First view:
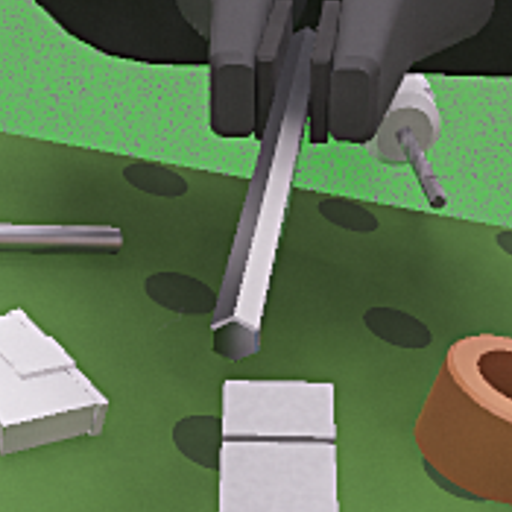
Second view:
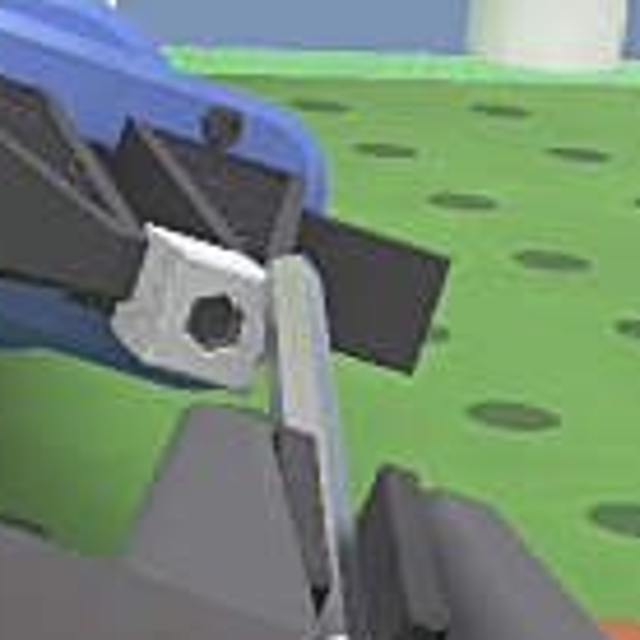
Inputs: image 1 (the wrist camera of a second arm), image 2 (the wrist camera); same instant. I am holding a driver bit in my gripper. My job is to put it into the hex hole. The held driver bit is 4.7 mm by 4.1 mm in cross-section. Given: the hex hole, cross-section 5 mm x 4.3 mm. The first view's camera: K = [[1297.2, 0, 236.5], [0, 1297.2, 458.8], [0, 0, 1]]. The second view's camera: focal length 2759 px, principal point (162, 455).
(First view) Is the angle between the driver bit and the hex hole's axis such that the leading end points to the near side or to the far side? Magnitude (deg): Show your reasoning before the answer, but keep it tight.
Leading end at (234, 341)
50 mm back along its center line: (286, 125)
If it were straight, that would be at (245, 44)
The difference has a component of 74.8 px to the far side
At about 7.84 px/mm, that's 74.8 / 7.84 = 9.5 mm
Its tail end leans asin(9.5 / 50) = 11° that way, so its leading end points to the near side
So: Near side, 11 degrees

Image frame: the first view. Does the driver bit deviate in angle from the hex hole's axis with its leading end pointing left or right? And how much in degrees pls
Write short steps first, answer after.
Leading end at (234, 341)
50 mm back along its center line: (286, 125)
If it were straight, that would be at (245, 44)
The difference has a component of 42.9 px right
At about 8.75 px/mm, that's 42.9 / 8.75 = 4.9 mm
Its tail end leans asin(4.9 / 50) = 6° that way, so its leading end points left
So: Left, 6 degrees

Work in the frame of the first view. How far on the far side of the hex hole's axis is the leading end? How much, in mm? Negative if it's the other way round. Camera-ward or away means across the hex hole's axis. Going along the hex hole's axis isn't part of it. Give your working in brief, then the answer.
Leading end at (234, 341), hex hole at (276, 419)
Gap along the axis ≈ 3.9 mm
Pushed straight in, it lands at (232, 372)
Its miss has a component of 46.6 px to the near side
Scale that way ≈ 8.49 px/mm
Offset = 46.6 / 8.49 = 5.5 mm
So: -5.5
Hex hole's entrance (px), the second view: (215, 324)
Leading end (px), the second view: (290, 280)
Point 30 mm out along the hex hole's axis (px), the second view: (282, 379)
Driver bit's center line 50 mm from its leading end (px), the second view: (311, 489)
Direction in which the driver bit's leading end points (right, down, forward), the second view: [0.02, -0.32, 0.95]
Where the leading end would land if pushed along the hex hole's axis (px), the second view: (281, 275)

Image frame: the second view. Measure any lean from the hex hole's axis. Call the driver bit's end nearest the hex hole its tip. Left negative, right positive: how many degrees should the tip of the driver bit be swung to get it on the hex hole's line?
-9°

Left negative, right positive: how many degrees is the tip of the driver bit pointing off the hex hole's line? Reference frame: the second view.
9°
